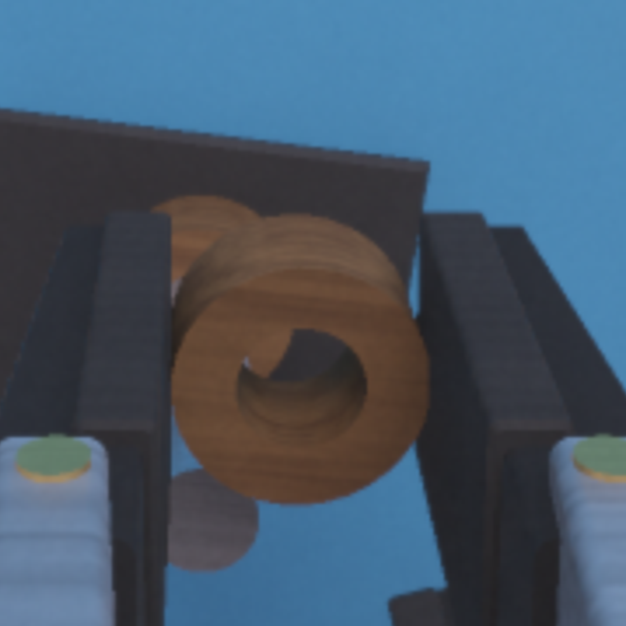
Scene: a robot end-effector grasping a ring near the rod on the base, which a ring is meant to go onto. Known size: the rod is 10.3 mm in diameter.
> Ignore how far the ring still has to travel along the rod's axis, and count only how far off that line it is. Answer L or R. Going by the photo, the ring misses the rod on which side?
R

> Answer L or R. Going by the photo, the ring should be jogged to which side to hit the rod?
L

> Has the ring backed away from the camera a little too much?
No

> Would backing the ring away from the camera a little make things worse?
No
